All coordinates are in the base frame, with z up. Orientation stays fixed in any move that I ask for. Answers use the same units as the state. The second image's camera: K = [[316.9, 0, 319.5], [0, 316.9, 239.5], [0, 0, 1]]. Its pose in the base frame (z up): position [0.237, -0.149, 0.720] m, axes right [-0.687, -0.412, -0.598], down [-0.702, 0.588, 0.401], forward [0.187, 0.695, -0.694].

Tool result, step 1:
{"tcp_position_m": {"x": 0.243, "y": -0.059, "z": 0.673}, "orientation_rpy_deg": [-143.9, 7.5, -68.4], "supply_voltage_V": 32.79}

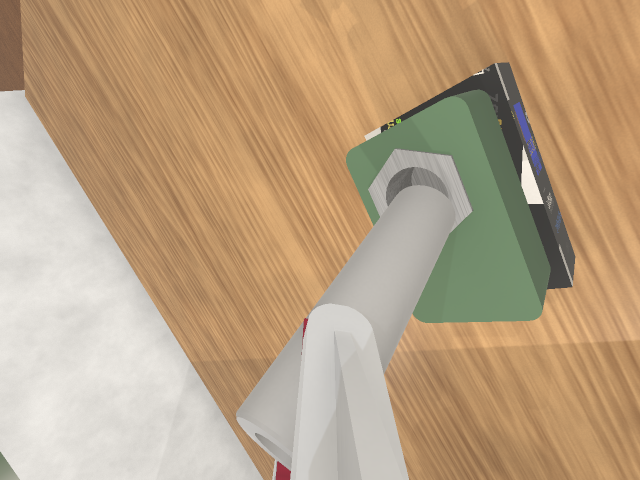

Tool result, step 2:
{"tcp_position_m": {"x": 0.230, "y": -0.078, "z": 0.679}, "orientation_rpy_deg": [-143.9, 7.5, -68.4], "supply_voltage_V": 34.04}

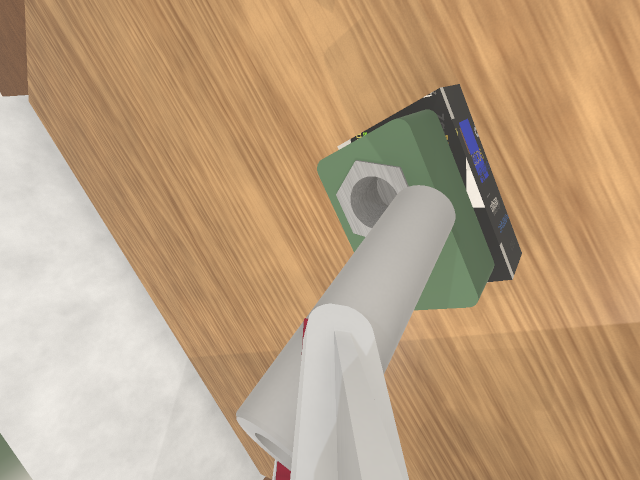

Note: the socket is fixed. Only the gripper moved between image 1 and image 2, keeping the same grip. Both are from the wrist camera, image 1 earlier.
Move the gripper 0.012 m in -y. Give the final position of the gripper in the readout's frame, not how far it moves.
{"x": 0.230, "y": -0.090, "z": 0.679}
